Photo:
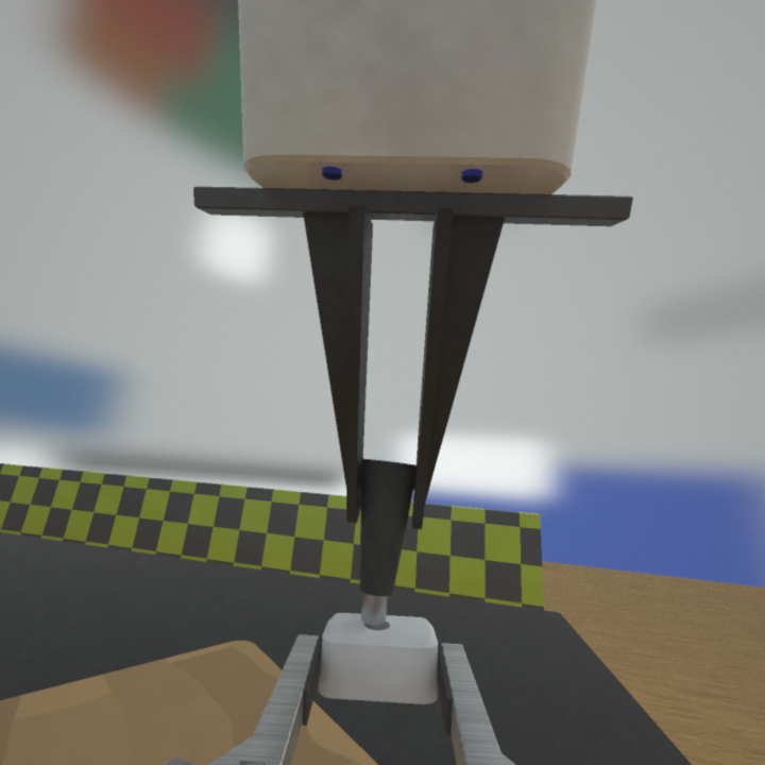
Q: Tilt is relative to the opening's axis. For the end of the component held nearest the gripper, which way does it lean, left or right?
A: right

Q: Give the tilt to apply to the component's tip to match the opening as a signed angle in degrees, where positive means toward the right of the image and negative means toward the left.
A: +4°

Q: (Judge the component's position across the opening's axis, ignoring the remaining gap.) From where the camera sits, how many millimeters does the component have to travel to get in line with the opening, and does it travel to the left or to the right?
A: 1 mm, to the right
